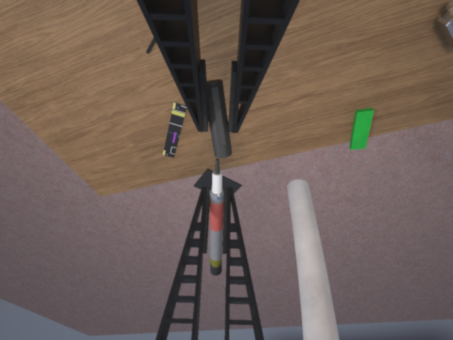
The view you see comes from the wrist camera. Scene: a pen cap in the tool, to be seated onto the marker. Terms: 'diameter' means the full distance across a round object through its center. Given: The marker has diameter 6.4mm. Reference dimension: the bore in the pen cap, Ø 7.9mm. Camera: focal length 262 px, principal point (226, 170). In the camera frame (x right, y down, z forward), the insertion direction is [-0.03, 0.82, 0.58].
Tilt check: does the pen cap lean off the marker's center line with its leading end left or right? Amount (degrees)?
9 degrees right
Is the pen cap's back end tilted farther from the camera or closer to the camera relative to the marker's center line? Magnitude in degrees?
7 degrees farther
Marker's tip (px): (217, 159)
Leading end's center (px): (223, 154)
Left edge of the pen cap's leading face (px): (214, 155)
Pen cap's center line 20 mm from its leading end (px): (218, 121)
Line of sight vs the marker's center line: 57 degrees
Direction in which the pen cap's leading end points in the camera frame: [0.13, 0.87, 0.48]
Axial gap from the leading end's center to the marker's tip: 2.6 mm
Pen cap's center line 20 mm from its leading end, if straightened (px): (224, 122)
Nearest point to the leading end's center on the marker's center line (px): (217, 155)
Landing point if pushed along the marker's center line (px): (223, 158)
